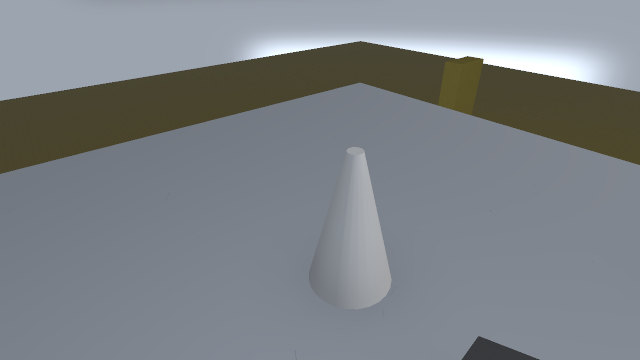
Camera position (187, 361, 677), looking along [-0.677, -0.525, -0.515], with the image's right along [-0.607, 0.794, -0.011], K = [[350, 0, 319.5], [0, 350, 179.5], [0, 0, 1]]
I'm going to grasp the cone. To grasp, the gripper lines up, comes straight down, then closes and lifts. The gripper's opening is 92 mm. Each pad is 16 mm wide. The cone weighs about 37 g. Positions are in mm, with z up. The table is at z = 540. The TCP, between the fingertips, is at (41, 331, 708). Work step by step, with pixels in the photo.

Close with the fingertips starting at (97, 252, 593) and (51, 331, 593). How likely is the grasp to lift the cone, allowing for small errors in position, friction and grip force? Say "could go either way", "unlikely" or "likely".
Open fingertips: (253, 181) and (460, 193)
Their height above the table: 53 mm
Way in: clear.
The fingers overlap it by 19 mm from their tips.
Width at the pads: 16 mm
Once gripped, the pads press on it about 15° from head-on.
Weight: about 37 g
Center of mass: (351, 243), 0 mm horizontally from the middle of where it's gripped
The pads can hold that.
Answer: likely
